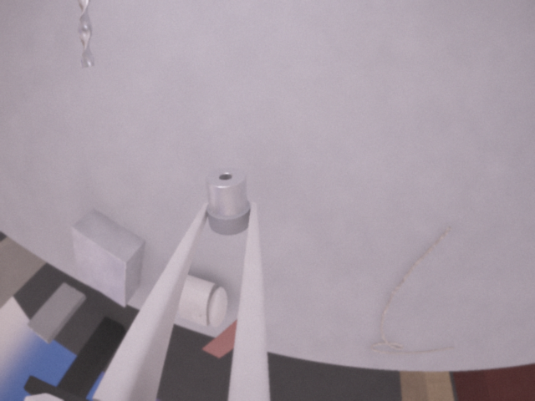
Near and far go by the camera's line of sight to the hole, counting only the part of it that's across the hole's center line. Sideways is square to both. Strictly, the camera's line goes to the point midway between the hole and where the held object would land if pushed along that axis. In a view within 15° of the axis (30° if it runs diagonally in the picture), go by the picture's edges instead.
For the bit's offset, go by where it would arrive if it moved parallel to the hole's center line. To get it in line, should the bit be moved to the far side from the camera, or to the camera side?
To the far side from the camera, 3.0 mm.
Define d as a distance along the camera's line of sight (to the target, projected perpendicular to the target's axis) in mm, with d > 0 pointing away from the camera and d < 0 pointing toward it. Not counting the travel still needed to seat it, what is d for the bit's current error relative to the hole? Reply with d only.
-3.0
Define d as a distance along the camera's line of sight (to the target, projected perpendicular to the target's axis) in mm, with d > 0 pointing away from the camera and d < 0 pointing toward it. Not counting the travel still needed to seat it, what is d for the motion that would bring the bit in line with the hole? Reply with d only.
3.0
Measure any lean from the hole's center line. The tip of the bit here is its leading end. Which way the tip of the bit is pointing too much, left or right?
It points too much to the left.
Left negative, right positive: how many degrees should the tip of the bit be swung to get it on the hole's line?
2°
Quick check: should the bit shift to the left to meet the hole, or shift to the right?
It should shift to the right.
